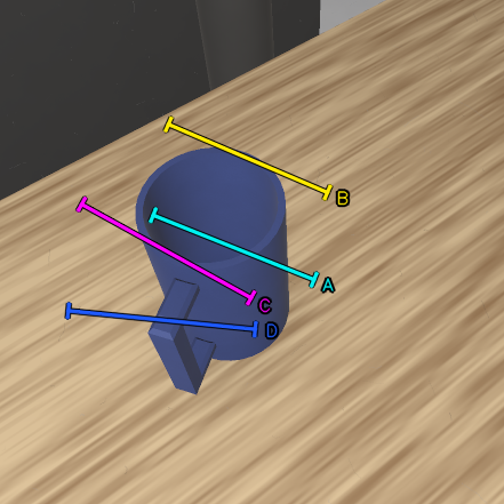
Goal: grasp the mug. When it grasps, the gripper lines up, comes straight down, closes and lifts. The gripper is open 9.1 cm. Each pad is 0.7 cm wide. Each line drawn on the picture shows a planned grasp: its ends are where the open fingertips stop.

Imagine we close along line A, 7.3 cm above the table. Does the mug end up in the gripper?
Yes.
